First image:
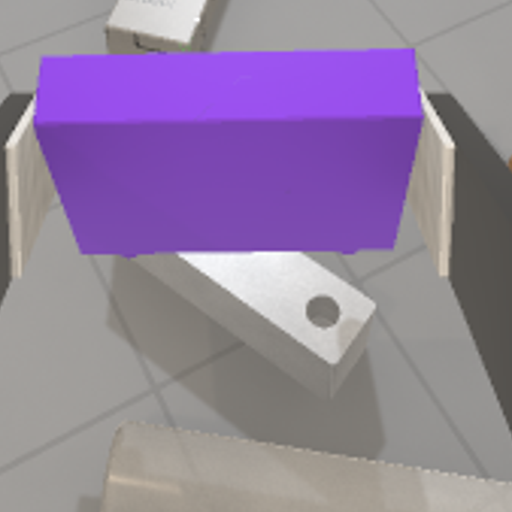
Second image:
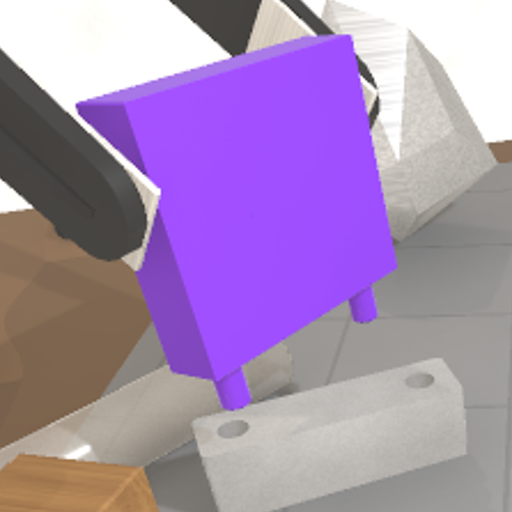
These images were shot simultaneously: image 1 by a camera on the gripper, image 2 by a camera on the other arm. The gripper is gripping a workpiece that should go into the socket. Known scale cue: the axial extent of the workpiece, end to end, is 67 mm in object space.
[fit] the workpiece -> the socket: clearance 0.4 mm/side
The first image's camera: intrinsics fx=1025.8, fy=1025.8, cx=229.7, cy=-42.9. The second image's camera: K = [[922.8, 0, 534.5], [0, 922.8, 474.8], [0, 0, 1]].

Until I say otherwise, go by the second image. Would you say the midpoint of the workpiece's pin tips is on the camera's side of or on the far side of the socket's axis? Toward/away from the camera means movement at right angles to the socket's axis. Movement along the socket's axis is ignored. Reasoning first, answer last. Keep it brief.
The second image: bottom at (306, 358), socket at (329, 404)
The first image: bottom at (238, 242), socket at (237, 251)
Let g be the gap along the axis, d the offset away from the second image's camera, and s the offset to the right in the second image
s ≈ -3.2 mm
In the second image it looks 11.9 mm out along the axis: 0.85 g + 0.53 d = 11.9
In the first image it looks 1.9 mm out along the axis: 0.47 g - 0.63 d + 0.61 s = 1.9
Solving: g = 12.2 mm, d = 3.0 mm
=> Far side
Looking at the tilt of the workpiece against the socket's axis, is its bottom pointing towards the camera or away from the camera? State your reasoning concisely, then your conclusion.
Bottom at (306, 358)
50 mm back along its center line: (249, 148)
If it were straight, that would be at (262, 153)
The difference has a component of 7.4 px away from the camera
At about 1.51 px/mm, that's 7.4 / 1.51 = 4.9 mm
Its back end leans asin(4.9 / 50) = 6° that way, so its bottom points towards the camera
=> Towards
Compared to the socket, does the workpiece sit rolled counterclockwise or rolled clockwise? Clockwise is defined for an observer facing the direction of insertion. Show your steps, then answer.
Across its bottom, its midline runs from (226, 411) to (373, 313)
Matched to the socket, that would run from (193, 389) to (411, 329)
So it's rolled about 37° counterclockwise
=> Counterclockwise
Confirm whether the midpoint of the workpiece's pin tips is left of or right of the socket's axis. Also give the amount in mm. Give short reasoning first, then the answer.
Bottom at (306, 358), socket at (329, 404)
Gap along the axis ≈ 12.2 mm
Pushed straight in, it lands at (315, 400)
Its miss has a component of 13.0 px left
Scale that way ≈ 4.06 px/mm
Offset = 13.0 / 4.06 = 3.2 mm
=> Left, 3.2 mm
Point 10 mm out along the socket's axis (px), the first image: (237, 230)
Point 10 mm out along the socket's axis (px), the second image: (322, 370)
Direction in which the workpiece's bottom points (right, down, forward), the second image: [0.11, 0.83, 0.55]
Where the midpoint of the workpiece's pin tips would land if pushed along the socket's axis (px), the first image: (237, 269)
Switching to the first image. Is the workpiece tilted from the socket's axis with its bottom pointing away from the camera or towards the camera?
Away
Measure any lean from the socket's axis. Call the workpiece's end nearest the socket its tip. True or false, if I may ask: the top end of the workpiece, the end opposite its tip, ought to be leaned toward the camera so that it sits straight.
False
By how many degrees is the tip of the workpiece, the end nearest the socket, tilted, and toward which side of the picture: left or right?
2° to the right
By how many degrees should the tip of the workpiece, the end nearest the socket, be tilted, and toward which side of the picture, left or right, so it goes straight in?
2° to the left
